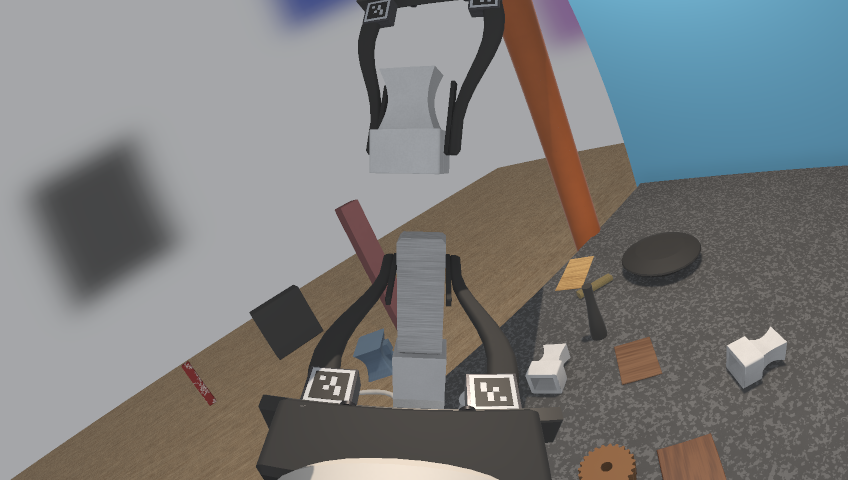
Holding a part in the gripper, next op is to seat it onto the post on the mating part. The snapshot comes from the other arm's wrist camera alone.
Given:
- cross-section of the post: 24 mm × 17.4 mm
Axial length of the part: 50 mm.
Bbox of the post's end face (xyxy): [401, 231, 442, 239]
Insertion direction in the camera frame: [-0.02, 0.96, 0.28]
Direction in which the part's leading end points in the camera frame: [-0.02, 0.98, 0.20]
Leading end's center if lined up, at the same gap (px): (423, 173)

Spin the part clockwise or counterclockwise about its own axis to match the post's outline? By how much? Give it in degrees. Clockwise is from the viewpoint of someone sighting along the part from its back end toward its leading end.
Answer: Counterclockwise, 11.0°

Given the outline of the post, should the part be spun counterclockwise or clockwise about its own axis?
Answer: Counterclockwise
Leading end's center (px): (410, 172)

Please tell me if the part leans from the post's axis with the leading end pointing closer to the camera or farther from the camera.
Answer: Closer

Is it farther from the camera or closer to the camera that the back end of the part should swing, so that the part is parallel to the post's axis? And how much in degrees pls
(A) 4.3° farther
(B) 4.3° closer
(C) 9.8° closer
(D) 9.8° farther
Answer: B
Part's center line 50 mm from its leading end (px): (412, 72)

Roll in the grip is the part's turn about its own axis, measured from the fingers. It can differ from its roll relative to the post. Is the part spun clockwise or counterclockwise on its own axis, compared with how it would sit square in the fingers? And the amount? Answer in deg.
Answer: Counterclockwise, 7.3°
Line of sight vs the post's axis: 75.2°

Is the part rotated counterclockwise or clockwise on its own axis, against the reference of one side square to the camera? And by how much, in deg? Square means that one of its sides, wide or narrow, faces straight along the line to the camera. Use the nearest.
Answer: Clockwise, 15.7°
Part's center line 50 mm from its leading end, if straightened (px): (412, 71)
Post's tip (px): (422, 235)
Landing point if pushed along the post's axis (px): (410, 234)

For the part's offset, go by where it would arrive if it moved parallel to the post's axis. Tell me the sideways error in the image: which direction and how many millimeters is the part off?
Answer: Left, 6 mm
